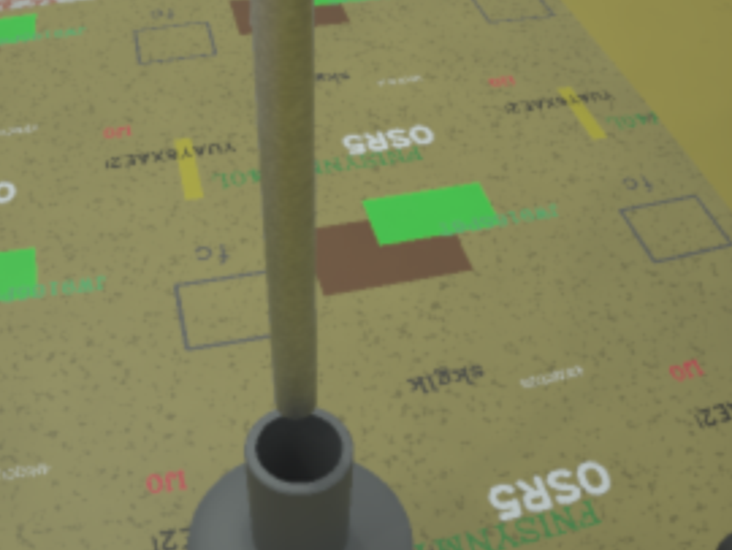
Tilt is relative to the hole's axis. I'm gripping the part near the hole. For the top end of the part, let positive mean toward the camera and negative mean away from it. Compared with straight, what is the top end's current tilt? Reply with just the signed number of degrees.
2
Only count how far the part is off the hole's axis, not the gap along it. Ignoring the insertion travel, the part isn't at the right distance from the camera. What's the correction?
Bring it closer to the camera.
